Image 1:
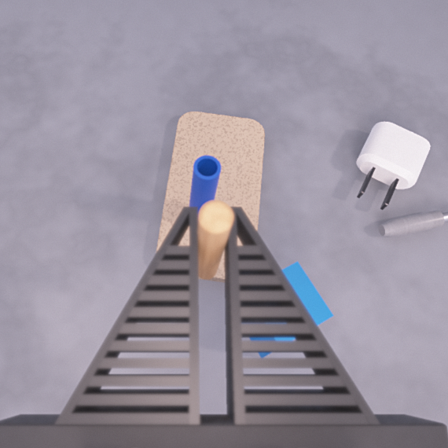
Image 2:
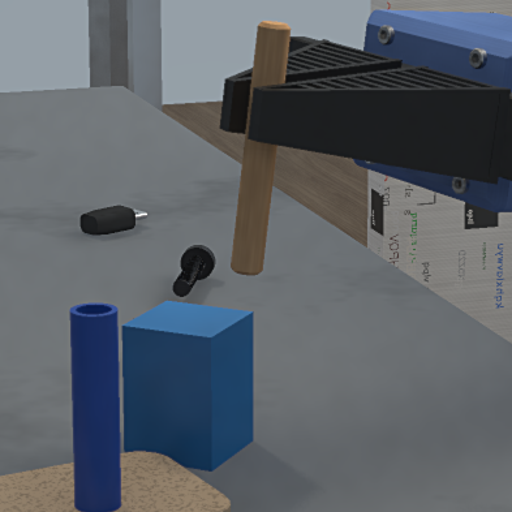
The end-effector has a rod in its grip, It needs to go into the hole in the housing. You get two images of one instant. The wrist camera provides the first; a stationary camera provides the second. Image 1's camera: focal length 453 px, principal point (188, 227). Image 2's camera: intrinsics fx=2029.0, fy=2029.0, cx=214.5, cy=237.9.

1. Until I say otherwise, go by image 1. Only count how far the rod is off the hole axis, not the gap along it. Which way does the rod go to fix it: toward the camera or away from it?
Away from the camera, 41.4 mm.

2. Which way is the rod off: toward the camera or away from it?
Toward the camera, 41.4 mm.

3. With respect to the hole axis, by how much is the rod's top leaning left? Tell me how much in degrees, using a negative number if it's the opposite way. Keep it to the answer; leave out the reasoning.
1

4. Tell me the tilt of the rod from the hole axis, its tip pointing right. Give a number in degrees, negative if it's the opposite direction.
1

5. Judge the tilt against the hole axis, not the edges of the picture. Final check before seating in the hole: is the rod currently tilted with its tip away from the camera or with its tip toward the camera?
It is tilted with its tip 6° away from the camera.

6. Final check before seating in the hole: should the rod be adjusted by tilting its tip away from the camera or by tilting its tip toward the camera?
It should be adjusted by tilting its tip 6° toward the camera.
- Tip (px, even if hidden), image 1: (206, 269)
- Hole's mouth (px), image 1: (207, 167)
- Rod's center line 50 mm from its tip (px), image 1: (213, 227)
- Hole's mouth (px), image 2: (93, 309)
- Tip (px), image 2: (246, 272)
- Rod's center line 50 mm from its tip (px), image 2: (270, 64)
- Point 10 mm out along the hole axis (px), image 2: (92, 266)
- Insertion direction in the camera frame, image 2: [0.01, 0.97, 0.25]
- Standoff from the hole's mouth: 2.2 mm
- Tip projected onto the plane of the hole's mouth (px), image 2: (246, 281)
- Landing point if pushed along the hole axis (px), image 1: (205, 270)

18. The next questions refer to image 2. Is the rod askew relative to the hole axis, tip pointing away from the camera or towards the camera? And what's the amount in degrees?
Towards, 1°
